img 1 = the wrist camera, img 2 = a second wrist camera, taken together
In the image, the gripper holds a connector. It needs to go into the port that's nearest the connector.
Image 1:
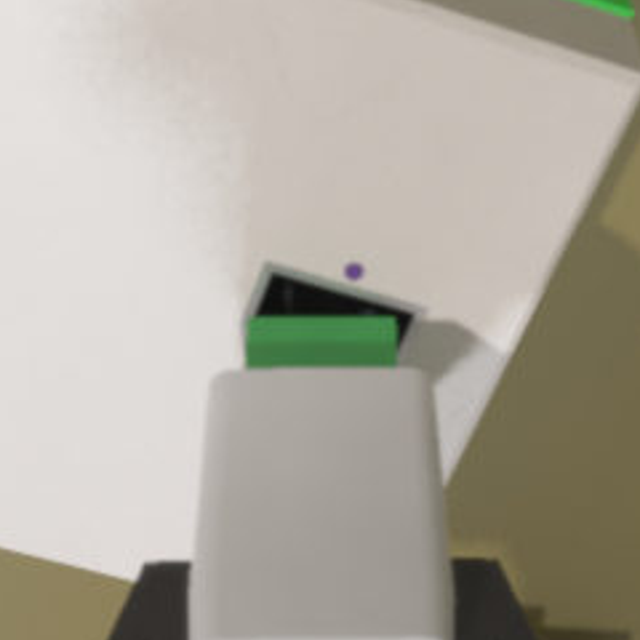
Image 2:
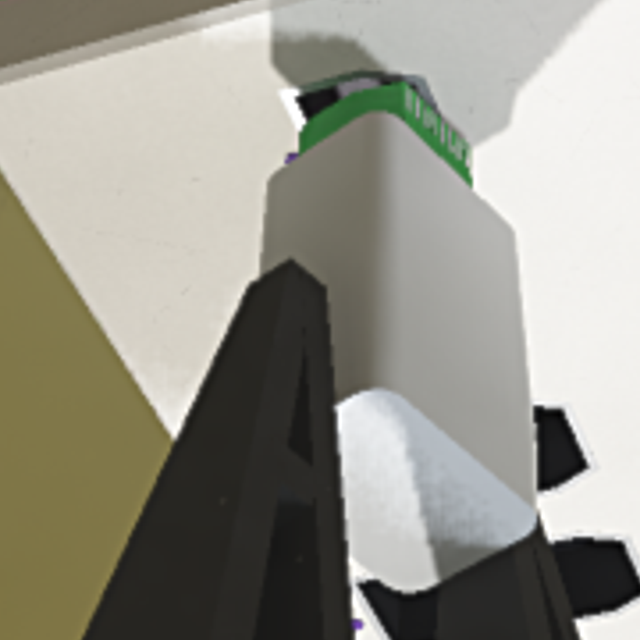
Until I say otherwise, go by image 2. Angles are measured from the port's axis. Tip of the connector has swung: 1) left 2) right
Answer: 1

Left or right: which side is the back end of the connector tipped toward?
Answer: Right

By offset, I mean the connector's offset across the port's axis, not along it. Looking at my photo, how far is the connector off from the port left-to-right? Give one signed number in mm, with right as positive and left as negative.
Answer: +1.5 mm

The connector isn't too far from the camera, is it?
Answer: No, it isn't.

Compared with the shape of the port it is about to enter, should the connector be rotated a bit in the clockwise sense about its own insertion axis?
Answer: Yes

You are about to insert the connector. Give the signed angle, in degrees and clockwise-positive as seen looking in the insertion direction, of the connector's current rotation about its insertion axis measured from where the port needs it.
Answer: -19°

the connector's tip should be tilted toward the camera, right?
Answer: yes

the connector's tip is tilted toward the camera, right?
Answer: no

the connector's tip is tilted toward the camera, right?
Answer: no
